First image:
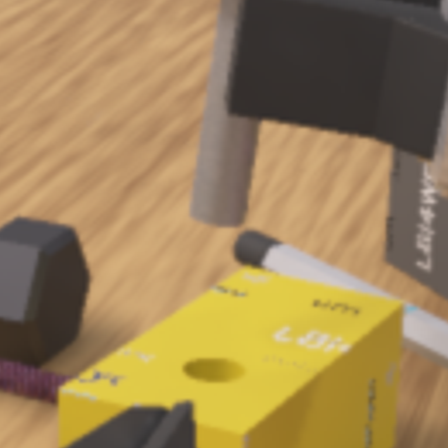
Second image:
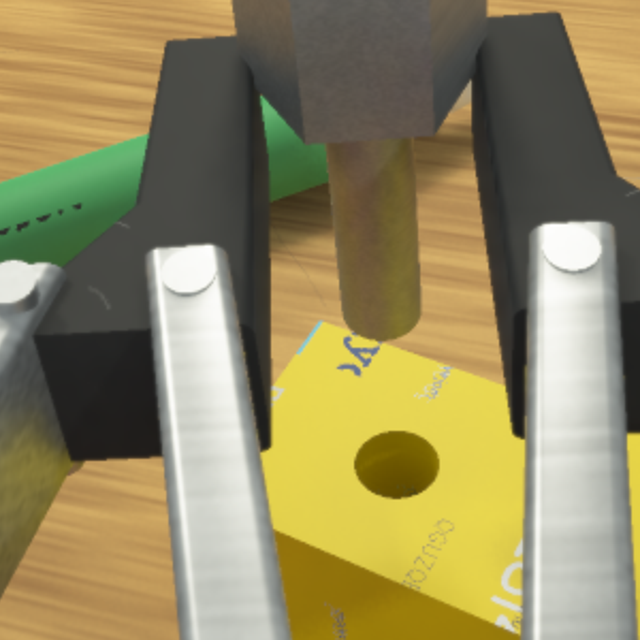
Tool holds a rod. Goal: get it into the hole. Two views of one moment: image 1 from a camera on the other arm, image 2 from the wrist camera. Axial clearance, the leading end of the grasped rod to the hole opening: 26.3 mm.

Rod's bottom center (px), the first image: (217, 217)
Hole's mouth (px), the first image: (214, 369)
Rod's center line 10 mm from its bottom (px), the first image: (226, 156)
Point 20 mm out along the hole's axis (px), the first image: (218, 254)
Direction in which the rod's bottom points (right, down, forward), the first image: [-0.21, 0.91, 0.37]
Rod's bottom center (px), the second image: (381, 308)
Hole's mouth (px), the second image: (396, 464)
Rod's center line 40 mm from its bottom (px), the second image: (362, 49)
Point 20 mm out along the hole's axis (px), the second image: (387, 350)
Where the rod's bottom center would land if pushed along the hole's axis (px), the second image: (394, 461)
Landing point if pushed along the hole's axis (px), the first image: (211, 370)
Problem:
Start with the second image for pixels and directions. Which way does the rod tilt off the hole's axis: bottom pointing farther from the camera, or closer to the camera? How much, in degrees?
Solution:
Farther, 6°
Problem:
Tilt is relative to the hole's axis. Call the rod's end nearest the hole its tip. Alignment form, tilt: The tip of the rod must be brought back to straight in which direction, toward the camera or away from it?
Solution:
The tip must be brought back 6° toward the camera.
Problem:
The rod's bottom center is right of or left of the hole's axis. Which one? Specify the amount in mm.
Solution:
0 mm
